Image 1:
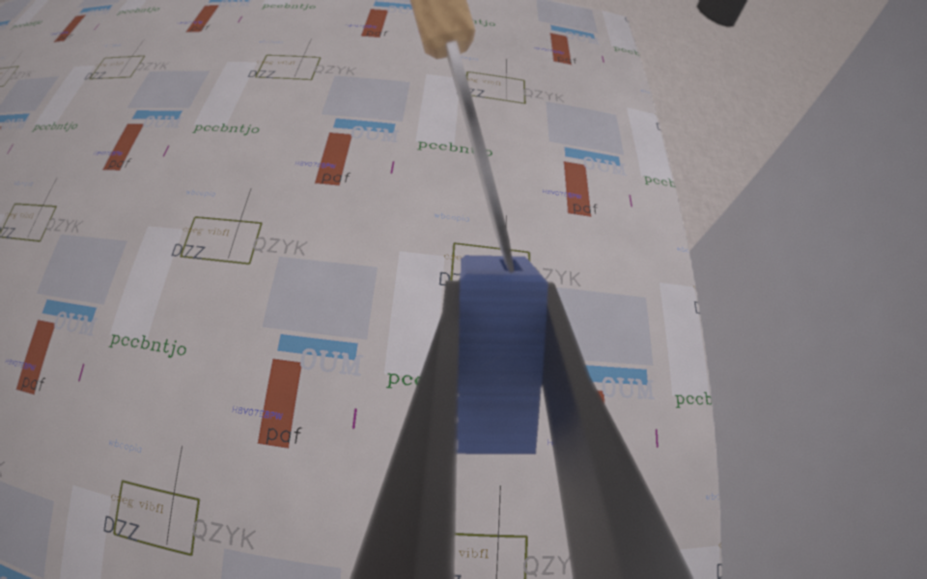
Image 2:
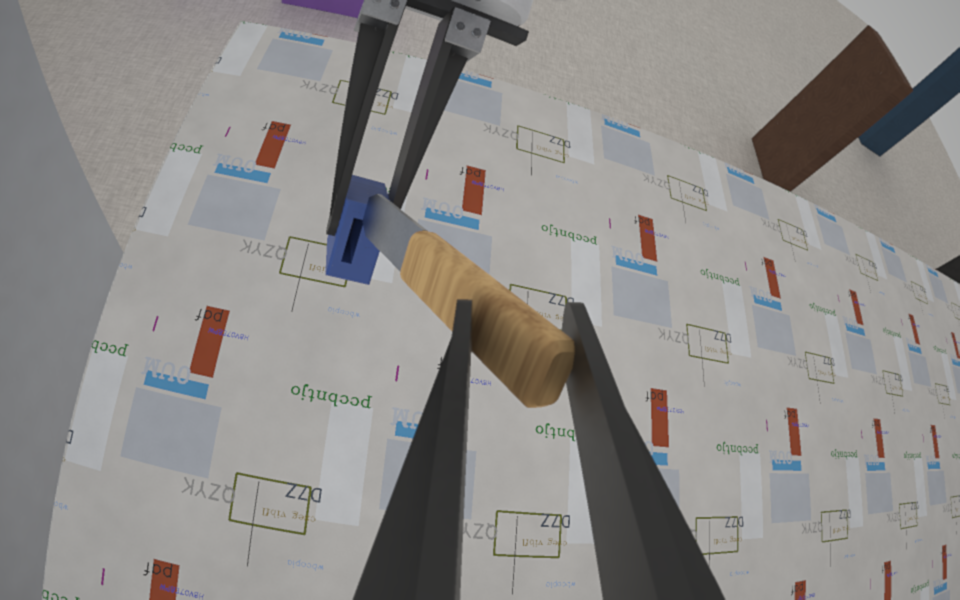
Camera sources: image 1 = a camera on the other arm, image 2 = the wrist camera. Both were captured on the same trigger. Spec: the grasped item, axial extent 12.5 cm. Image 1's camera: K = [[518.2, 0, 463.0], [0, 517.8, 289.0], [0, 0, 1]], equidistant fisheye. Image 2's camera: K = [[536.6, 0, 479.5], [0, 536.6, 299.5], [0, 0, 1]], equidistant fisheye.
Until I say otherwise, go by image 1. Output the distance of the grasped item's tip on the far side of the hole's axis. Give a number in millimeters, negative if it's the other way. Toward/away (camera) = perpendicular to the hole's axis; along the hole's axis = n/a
-15.5

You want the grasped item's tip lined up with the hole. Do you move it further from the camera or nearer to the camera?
further

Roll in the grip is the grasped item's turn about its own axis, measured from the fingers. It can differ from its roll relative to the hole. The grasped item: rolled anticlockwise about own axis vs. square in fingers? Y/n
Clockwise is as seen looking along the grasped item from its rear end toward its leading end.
no

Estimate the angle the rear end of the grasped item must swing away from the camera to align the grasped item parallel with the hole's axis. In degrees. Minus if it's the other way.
6

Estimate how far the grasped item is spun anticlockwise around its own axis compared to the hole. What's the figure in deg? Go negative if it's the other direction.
1

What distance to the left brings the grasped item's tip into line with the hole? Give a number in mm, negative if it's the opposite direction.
-0.2

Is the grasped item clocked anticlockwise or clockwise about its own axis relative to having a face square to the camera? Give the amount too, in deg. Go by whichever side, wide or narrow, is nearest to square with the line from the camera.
anticlockwise, 3 deg
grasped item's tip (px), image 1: x=509, y=267
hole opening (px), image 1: x=510, y=264
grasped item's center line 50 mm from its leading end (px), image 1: x=452, y=52
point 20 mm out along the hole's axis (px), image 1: x=512, y=186
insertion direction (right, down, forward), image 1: [-0.02, 0.98, 0.20]
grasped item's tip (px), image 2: x=366, y=209
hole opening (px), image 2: x=352, y=241
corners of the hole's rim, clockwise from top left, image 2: x=353, y=217, x=364, y=220, x=351, y=264, x=340, y=261
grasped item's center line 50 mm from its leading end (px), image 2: x=417, y=254
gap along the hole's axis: 1.7 mm
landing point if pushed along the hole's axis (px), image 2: x=366, y=208
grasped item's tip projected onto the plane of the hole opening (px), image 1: x=509, y=274

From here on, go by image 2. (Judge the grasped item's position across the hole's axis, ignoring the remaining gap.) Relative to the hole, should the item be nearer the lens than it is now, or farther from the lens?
Farther

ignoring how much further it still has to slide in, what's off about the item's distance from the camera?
it's too close
